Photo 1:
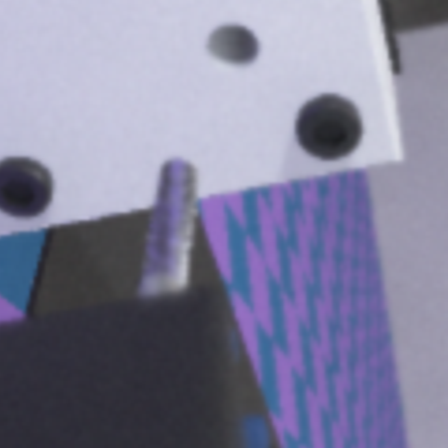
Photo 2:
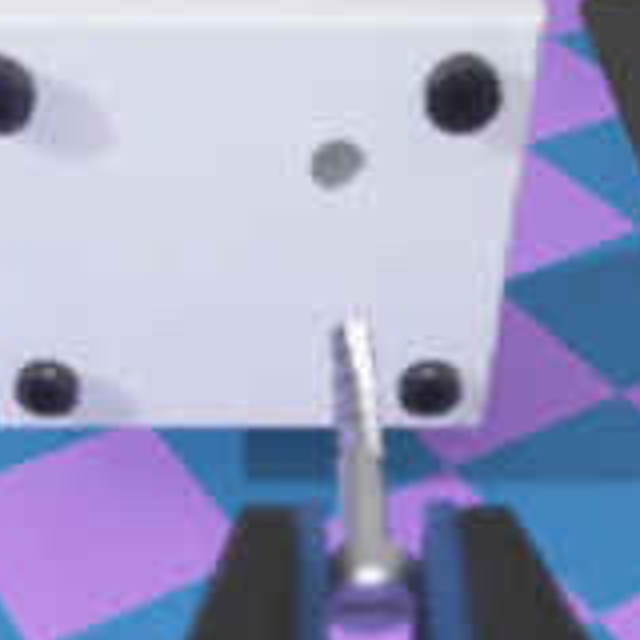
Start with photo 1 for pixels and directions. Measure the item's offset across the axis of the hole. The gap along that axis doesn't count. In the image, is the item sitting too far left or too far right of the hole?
Left

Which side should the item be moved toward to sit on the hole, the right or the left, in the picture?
right

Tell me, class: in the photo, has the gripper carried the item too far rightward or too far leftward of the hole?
It has carried it too far leftward.

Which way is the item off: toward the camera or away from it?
Away from the camera, 1.6 mm.
